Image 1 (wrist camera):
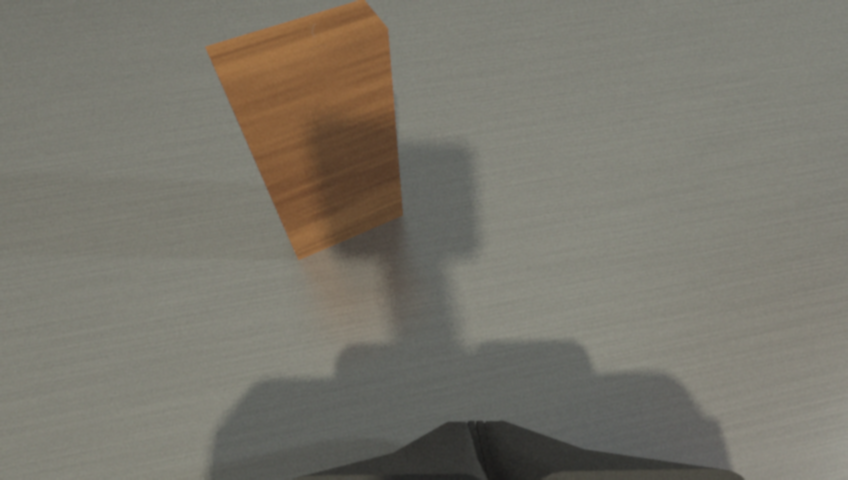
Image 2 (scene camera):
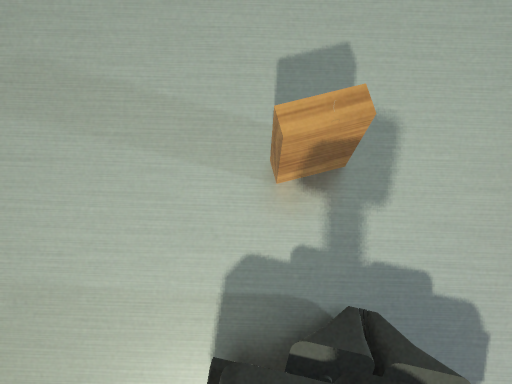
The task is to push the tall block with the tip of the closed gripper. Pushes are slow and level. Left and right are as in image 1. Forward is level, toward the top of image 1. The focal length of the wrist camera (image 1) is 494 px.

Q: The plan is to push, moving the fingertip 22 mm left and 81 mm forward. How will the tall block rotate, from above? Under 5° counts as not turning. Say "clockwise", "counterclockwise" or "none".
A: counterclockwise
